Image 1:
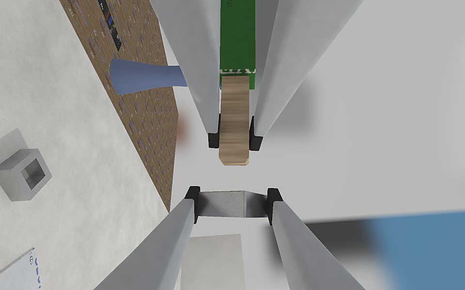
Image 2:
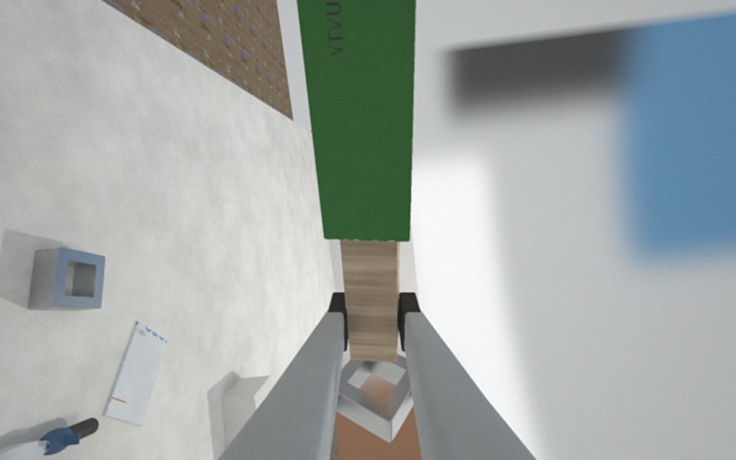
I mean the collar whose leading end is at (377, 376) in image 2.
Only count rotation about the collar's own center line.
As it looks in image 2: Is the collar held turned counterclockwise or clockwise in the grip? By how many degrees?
30 degrees clockwise
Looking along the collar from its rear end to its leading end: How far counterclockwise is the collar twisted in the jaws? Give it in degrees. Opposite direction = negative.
30
